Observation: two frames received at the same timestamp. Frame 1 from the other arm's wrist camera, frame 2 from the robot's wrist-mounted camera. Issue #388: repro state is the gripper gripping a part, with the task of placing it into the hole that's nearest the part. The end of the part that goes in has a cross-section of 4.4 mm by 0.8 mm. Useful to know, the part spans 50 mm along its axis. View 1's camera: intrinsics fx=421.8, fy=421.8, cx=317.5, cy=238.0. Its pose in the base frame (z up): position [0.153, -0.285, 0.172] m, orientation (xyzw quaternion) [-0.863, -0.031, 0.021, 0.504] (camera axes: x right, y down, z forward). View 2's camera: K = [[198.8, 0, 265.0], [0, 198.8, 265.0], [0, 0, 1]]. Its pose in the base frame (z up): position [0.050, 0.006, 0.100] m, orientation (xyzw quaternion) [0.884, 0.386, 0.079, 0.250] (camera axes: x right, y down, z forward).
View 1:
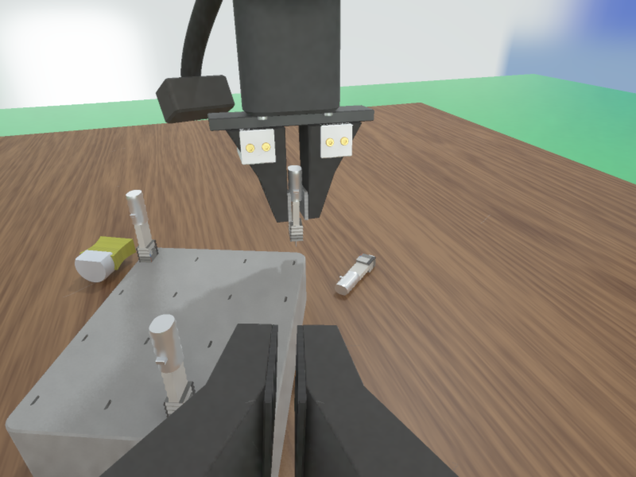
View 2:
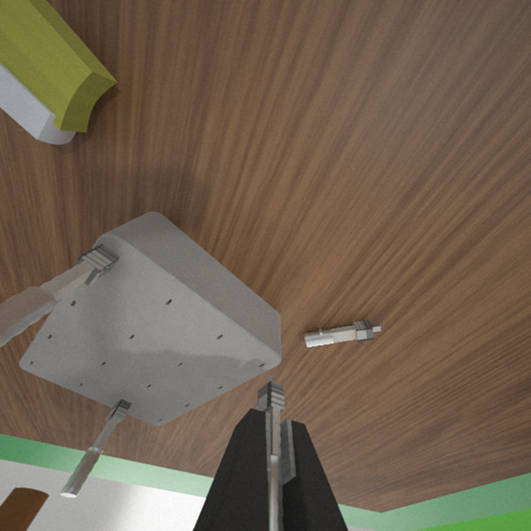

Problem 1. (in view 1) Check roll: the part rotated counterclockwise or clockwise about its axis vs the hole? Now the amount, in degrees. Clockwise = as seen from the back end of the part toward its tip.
Unclear from this view: probably between 15.0° clockwise and 25.0° counterclockwise. A closer look or another angle would help.
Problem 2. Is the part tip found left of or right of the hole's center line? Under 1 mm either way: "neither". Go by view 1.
Right
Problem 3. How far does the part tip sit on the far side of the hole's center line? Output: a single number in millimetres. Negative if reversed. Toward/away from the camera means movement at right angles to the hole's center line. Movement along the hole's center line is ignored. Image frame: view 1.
+6.8
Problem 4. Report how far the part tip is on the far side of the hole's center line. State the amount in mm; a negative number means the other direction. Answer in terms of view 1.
+6.8
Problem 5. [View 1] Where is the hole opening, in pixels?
[294, 262]
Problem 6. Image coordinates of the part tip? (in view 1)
[295, 245]
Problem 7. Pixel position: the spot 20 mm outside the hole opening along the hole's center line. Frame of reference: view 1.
[292, 234]
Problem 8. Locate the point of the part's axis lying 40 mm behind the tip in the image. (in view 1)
[294, 184]
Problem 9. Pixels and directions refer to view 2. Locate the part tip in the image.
[270, 376]
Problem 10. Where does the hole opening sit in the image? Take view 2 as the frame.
[261, 365]
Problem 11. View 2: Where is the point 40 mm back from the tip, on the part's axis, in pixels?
[268, 494]
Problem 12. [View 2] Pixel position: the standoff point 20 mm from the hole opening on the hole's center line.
[258, 405]
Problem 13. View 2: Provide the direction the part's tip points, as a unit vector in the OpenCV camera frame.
[0.04, -0.51, 0.86]
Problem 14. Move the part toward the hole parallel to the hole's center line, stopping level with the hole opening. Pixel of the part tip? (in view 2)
[271, 361]
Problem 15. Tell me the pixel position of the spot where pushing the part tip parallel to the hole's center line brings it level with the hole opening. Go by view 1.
[296, 256]
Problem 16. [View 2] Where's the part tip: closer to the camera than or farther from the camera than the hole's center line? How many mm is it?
Closer, 4.6 mm
